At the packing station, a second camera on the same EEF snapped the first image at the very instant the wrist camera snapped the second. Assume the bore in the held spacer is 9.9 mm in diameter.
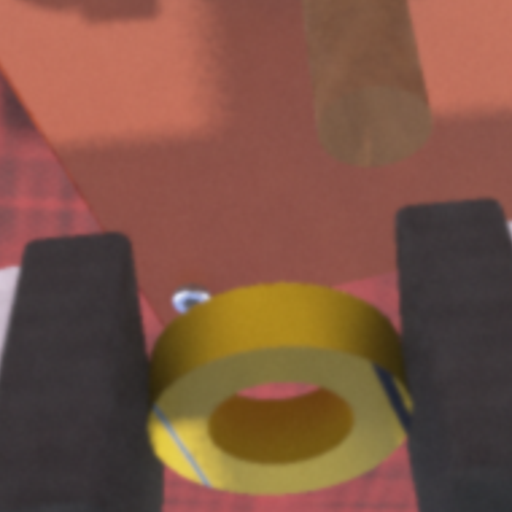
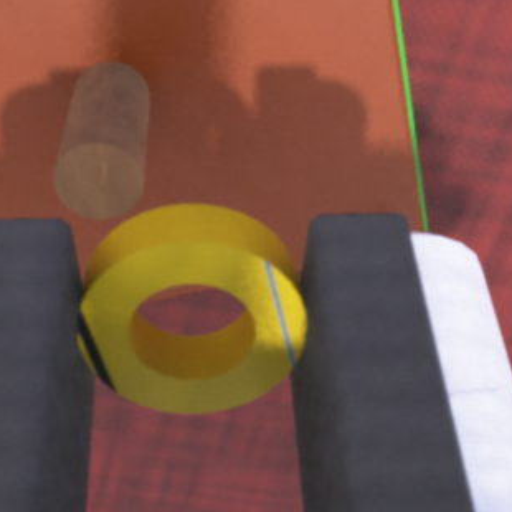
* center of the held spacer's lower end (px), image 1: x=275, y=358
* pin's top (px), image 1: x=375, y=127
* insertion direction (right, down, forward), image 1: [-0.05, -0.63, 0.78]
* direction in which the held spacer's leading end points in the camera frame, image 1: [-0.05, -0.63, 0.78]
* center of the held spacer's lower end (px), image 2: x=191, y=290
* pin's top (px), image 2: x=98, y=182
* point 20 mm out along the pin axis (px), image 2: x=78, y=312
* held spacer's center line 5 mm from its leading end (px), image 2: x=191, y=332
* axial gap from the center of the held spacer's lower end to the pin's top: 19.3 mm
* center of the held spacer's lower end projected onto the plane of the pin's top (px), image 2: x=189, y=168
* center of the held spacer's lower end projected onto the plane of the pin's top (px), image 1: x=260, y=151

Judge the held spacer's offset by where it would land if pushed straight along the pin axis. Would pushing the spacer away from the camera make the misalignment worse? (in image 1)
Yes

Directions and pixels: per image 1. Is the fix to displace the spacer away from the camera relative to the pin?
No
